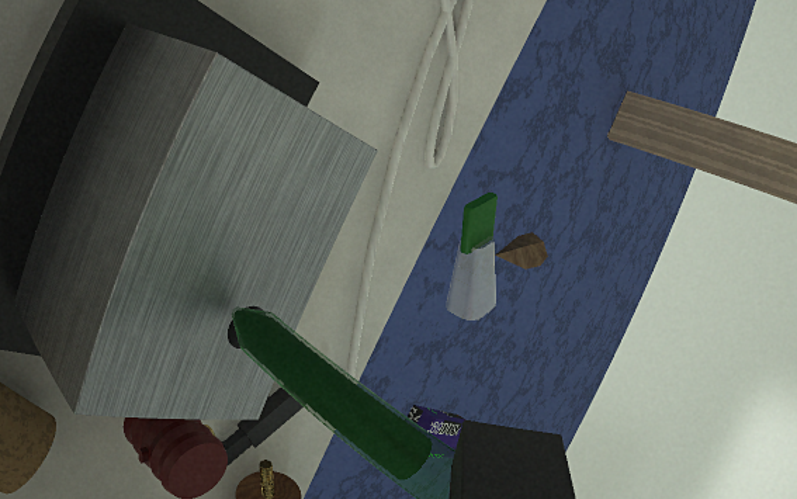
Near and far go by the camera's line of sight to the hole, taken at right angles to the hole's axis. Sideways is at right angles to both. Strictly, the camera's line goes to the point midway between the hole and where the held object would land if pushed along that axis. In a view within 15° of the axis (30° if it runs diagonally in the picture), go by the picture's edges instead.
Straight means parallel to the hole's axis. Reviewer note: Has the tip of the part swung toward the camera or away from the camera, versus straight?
The tip has swung 2° away from the camera.

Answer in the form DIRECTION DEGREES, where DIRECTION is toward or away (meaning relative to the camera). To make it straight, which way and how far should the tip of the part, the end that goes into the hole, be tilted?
toward 2

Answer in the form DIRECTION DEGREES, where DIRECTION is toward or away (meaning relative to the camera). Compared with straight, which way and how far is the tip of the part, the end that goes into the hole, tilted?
away 2

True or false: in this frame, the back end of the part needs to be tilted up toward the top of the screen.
True

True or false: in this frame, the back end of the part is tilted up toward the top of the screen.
False

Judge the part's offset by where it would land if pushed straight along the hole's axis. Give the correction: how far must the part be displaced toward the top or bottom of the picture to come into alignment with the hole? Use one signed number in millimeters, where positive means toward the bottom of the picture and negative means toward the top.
+1 mm

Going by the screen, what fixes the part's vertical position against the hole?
Bring it lower

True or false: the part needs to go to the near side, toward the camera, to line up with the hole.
False
